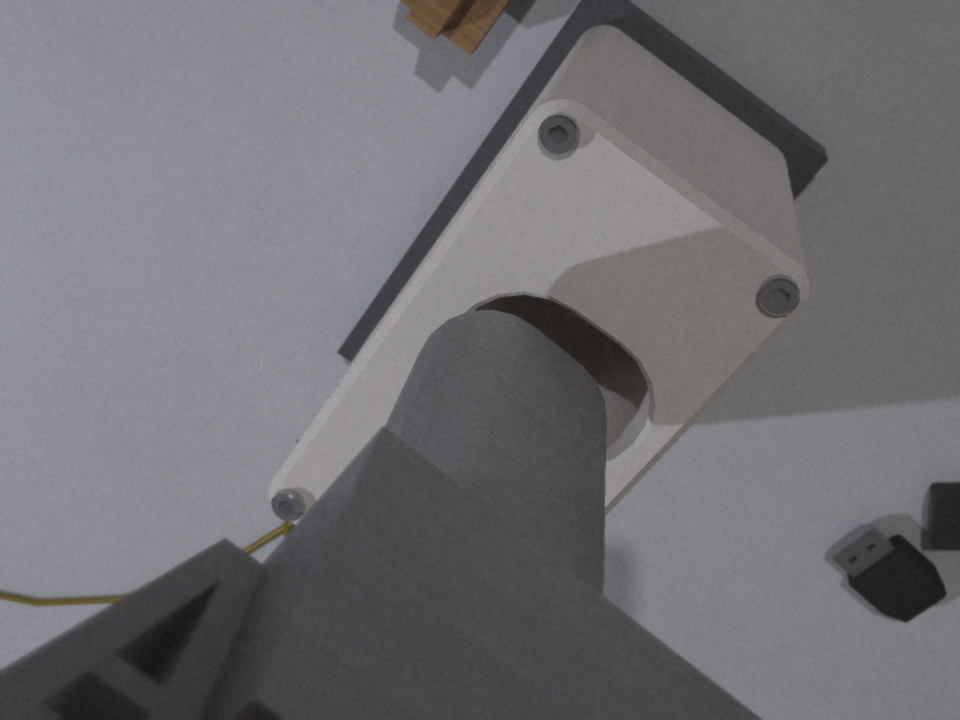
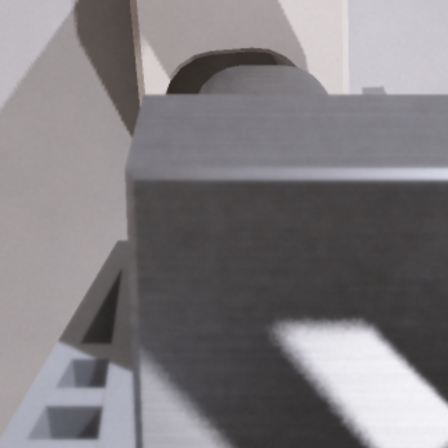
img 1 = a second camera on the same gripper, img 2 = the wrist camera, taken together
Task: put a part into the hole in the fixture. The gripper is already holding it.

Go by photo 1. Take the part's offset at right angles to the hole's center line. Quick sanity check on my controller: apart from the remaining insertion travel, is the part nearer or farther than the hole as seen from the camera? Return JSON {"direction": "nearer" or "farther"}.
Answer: {"direction": "nearer"}
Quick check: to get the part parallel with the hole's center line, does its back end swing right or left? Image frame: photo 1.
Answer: Left
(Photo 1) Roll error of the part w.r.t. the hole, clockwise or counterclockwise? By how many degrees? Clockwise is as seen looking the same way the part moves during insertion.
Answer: 4° clockwise
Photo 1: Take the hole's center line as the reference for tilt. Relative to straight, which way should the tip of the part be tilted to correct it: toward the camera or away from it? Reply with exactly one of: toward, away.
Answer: toward
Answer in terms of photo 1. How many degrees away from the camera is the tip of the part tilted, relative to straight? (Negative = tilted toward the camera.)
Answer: 6°
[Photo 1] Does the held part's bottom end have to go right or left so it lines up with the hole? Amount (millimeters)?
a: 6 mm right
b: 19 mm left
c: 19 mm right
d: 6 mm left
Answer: a
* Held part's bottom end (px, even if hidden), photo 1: (510, 395)
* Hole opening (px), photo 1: (546, 386)
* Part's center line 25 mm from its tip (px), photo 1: (496, 459)
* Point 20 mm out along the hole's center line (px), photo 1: (530, 441)
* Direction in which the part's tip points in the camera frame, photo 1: [0.11, -0.36, 0.93]
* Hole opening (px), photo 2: (235, 109)
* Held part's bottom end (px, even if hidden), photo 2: (261, 115)
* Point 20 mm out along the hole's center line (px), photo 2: (239, 119)
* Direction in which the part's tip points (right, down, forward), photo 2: [0.00, -0.44, 0.90]
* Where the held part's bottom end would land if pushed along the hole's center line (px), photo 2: (257, 109)
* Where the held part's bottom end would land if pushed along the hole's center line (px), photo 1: (521, 366)
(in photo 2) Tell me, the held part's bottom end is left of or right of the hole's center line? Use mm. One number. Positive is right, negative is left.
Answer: +6
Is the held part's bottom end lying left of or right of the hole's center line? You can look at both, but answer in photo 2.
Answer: Right
